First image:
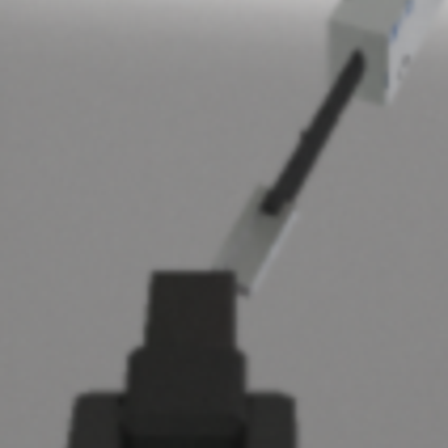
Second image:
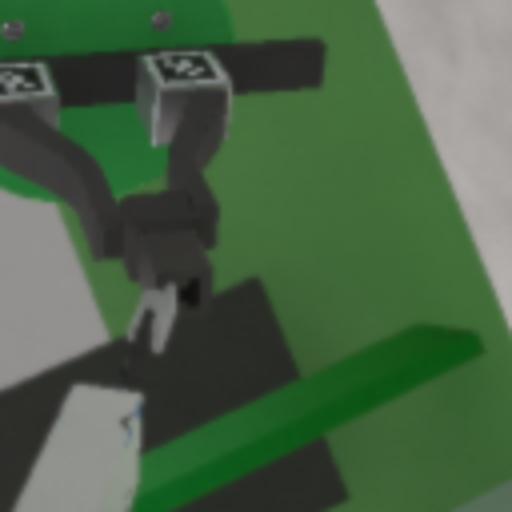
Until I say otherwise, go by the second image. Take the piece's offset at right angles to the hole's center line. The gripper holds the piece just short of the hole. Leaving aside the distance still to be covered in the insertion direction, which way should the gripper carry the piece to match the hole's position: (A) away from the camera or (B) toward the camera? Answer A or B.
A
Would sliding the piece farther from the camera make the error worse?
No
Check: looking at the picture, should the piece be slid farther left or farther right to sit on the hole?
Farther right
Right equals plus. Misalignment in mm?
-3.7 mm
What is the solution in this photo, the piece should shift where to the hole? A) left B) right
B
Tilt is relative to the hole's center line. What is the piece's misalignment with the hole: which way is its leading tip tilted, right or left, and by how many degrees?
Right, 19 degrees
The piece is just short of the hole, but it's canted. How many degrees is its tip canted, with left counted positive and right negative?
-19°
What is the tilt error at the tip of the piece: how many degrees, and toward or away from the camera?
19° away from the camera
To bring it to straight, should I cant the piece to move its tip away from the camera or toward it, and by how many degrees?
Tip toward the camera, 19°
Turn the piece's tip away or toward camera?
toward
